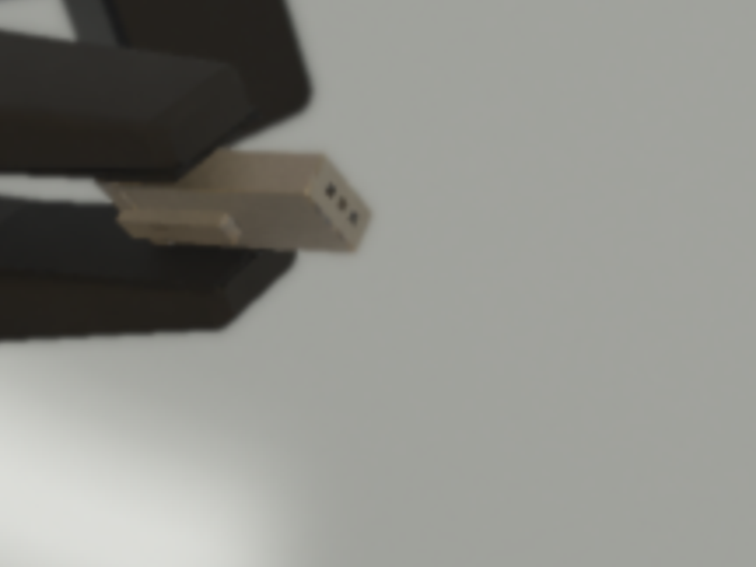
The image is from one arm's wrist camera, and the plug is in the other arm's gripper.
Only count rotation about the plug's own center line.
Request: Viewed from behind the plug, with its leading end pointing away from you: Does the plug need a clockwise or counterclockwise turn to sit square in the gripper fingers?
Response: counterclockwise
